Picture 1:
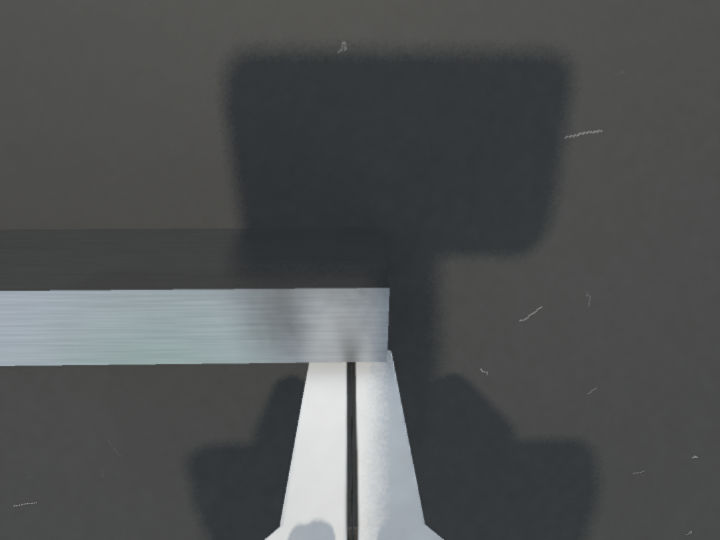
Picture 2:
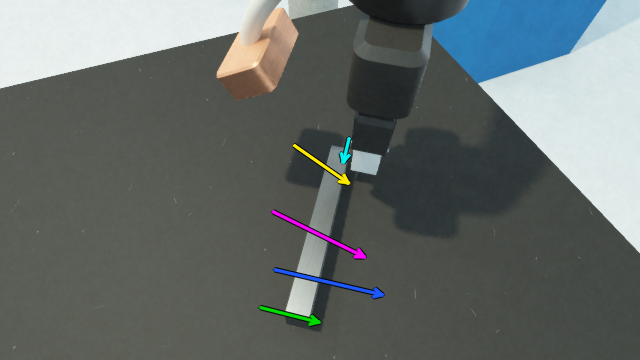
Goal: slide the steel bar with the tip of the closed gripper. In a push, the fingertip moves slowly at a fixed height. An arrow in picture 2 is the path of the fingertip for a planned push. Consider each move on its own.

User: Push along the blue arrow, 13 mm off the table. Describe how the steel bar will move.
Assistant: It slides, and turns counterclockwise by about 45° (seen from above).

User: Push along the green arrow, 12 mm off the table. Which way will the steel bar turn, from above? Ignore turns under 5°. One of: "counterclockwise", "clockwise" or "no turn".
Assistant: counterclockwise
